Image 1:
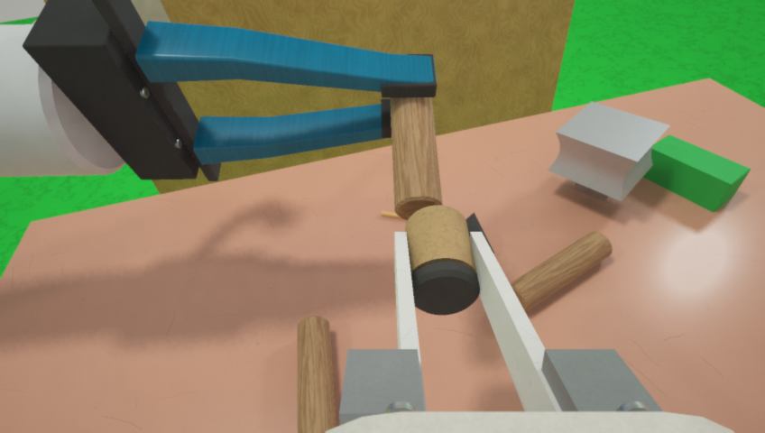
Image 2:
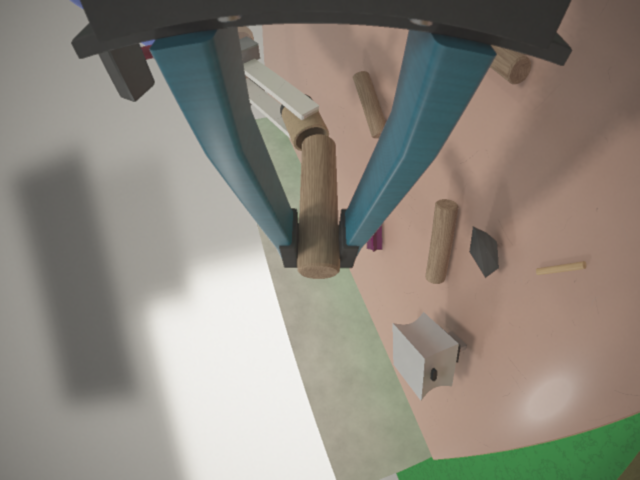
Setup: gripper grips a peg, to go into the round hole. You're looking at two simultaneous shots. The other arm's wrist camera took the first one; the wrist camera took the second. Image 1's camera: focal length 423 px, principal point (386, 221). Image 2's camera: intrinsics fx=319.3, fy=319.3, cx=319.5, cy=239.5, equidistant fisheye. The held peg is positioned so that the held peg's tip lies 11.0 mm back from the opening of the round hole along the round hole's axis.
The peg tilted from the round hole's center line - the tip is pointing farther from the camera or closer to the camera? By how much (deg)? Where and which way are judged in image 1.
19 degrees farther
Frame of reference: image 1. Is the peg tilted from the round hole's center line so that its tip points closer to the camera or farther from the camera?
Farther
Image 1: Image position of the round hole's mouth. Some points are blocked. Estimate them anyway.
(435, 227)
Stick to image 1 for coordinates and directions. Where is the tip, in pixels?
(418, 211)
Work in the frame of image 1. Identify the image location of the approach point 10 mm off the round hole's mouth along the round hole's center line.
(433, 211)
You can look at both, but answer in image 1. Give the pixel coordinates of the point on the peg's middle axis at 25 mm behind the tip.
(415, 161)
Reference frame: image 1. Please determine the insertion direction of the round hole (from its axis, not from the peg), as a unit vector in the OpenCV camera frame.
[0.00, 0.67, -0.74]
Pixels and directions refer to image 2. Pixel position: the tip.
(318, 144)
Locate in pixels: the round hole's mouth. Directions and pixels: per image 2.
(311, 138)
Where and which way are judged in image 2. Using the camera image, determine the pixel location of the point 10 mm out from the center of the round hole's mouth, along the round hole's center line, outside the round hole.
(316, 150)
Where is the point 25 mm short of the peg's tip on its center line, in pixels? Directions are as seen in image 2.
(318, 178)
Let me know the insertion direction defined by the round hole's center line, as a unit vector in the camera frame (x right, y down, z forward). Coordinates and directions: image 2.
[-0.33, -0.86, 0.39]
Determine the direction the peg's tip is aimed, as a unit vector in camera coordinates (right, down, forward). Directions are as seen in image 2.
[0.00, -0.90, 0.44]
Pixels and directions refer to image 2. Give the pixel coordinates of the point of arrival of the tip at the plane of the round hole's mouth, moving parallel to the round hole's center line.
(312, 132)
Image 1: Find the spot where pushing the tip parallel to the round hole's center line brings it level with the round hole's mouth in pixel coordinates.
(420, 229)
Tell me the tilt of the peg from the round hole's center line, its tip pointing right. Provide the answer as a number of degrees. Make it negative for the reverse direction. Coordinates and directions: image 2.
18
